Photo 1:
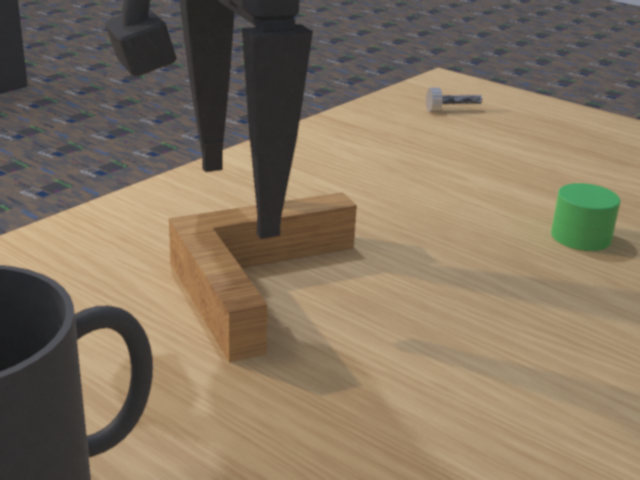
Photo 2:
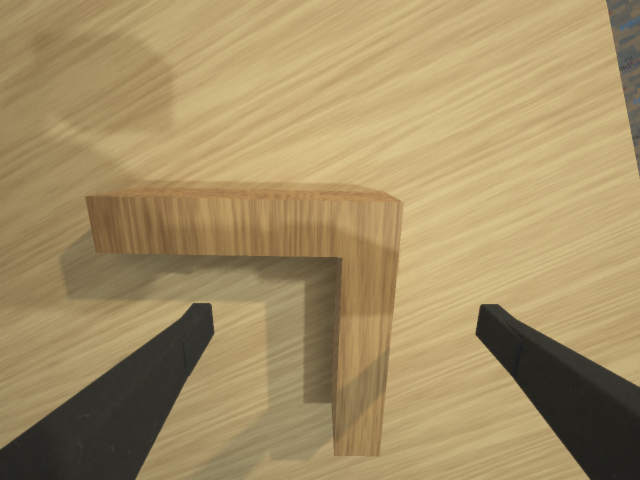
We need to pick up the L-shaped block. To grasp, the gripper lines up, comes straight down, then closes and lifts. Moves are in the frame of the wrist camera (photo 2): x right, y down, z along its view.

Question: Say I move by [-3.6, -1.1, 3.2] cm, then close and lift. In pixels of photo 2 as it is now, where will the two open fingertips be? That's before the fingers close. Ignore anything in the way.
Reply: [160, 276] and [364, 277]

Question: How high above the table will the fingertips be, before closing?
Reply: 1.6 cm

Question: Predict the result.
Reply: A finger hits the L-shaped block on the way in.

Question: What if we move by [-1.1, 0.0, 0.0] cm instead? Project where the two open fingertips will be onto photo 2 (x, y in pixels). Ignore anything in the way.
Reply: [181, 318] and [445, 319]

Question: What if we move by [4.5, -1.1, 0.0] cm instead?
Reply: [338, 288] and [601, 289]

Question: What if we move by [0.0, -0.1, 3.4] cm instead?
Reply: [239, 297] and [439, 297]
